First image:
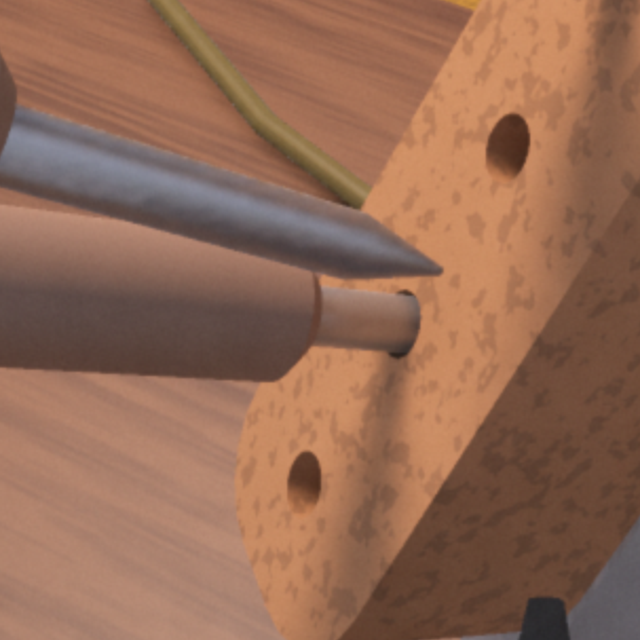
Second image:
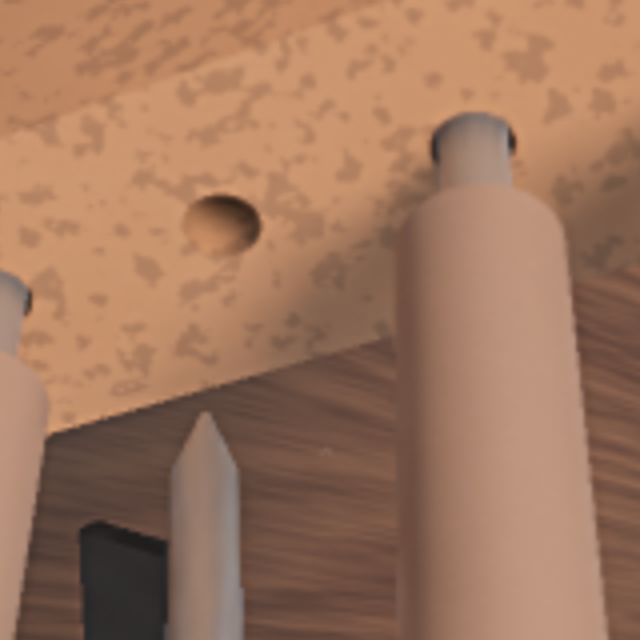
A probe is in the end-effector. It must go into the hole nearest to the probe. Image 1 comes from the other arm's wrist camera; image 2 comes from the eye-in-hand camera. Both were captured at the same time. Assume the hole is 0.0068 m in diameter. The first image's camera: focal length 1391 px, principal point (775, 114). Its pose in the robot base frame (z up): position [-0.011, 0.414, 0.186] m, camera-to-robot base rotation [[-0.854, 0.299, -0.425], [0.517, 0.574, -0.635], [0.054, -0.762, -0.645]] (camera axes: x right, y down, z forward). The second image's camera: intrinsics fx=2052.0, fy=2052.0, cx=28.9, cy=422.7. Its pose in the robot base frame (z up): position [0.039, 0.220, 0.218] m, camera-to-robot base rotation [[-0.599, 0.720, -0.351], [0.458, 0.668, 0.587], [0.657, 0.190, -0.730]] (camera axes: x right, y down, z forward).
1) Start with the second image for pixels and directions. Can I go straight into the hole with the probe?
No. Tilt the probe's rear end 3° to the left and 7° away from the viewer, pivoting on its tip. Shift the probe 13.7 mm toward the viewer. Then guide it straight in.
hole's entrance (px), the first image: (507, 148)
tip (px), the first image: (440, 271)
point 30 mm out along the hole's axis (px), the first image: (202, 82)
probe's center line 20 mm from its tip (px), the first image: (224, 208)
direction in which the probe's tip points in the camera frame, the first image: [0.66, 0.32, 0.68]
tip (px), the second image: (205, 415)
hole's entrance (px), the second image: (221, 225)
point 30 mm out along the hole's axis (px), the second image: (201, 478)
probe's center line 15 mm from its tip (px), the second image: (204, 527)
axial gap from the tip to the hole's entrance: 9.2 mm
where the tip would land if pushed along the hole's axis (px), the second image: (211, 344)
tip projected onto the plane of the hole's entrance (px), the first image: (526, 282)

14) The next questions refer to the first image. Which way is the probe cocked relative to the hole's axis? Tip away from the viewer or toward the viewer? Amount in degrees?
toward, 1°

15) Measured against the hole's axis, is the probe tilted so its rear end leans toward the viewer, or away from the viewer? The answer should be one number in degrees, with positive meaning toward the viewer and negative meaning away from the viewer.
-1
